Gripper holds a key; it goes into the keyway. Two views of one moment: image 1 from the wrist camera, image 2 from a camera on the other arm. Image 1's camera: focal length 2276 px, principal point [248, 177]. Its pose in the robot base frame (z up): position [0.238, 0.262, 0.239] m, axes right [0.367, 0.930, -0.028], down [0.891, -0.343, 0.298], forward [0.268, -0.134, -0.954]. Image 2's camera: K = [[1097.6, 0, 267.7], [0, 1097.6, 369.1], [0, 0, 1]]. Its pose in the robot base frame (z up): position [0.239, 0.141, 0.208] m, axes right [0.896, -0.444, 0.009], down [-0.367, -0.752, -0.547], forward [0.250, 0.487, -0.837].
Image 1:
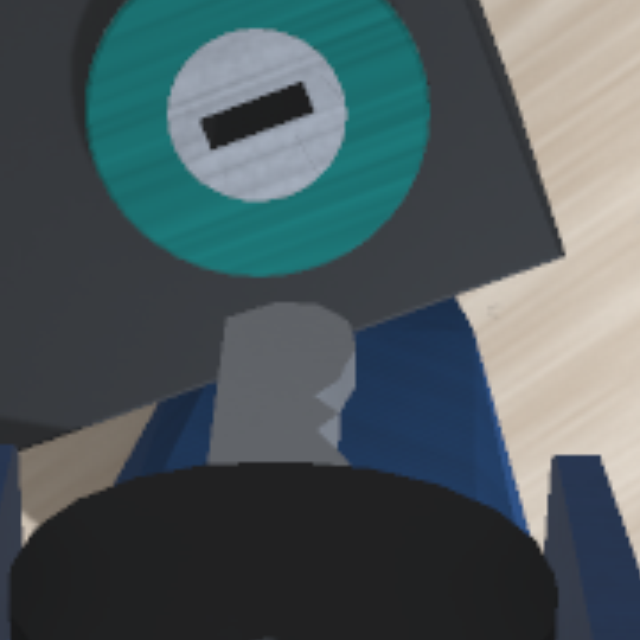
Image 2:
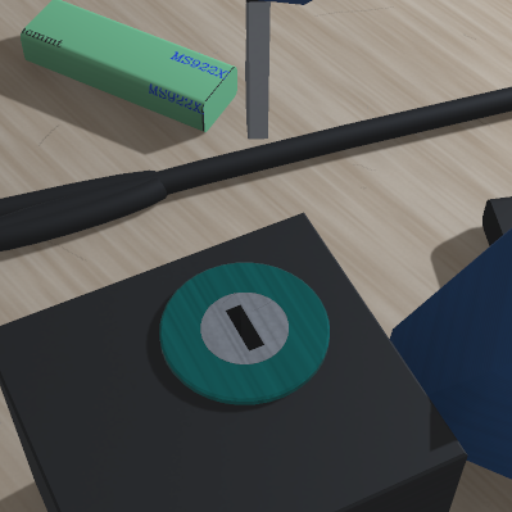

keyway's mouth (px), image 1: [256, 115]
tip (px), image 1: [295, 320]
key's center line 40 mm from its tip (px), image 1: [282, 613]
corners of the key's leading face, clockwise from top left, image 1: [275, 302], [315, 303], [315, 339], [274, 338]
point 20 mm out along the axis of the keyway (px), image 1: [250, 188]
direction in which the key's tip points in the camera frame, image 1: [0.04, -0.30, 0.95]
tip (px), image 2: [256, 131]
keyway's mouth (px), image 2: [244, 327]
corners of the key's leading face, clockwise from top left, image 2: [246, 124], [264, 123], [266, 137], [247, 138]
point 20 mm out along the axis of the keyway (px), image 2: [243, 252]
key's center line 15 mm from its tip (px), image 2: [256, 46]
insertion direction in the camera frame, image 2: [-0.01, 0.55, 0.84]
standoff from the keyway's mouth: 42 mm
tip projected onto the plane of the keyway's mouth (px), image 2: [256, 309]
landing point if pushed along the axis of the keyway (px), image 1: [299, 141]

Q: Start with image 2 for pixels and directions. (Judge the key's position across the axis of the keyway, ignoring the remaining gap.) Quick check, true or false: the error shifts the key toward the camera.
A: False

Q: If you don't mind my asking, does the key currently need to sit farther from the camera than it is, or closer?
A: closer

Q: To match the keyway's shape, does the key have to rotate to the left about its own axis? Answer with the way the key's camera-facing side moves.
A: no

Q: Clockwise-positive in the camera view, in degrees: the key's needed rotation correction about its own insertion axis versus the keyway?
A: -22°

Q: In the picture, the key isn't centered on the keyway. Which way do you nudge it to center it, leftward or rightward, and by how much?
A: Leftward, 2 mm

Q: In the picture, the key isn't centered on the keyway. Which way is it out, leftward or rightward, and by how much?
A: Rightward, 2 mm
